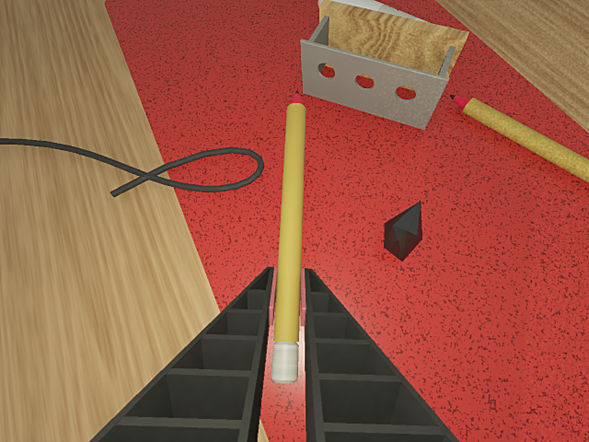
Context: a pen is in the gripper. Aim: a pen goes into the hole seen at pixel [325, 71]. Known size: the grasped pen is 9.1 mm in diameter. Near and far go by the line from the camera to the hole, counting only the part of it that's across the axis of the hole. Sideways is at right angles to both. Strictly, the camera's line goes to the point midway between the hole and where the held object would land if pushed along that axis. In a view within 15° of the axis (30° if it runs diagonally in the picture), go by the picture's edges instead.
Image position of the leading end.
(297, 90)
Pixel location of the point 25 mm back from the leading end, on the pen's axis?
(295, 133)
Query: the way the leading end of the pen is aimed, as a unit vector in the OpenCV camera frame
[0.03, -0.93, 0.36]
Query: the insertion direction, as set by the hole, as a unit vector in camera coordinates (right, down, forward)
[0.42, -0.84, 0.34]
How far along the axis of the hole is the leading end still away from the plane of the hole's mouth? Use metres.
0.030 m
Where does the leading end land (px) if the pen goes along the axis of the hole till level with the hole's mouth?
(321, 51)
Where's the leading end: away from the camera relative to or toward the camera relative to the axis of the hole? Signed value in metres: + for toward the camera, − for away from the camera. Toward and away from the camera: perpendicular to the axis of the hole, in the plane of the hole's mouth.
+0.009
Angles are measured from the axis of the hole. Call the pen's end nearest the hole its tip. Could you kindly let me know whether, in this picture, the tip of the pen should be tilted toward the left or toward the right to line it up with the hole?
The tip should be tilted toward the right.
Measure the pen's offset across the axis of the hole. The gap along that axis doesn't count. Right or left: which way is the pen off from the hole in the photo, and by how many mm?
Left, 8 mm
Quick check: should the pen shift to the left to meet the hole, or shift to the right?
It should shift to the right.
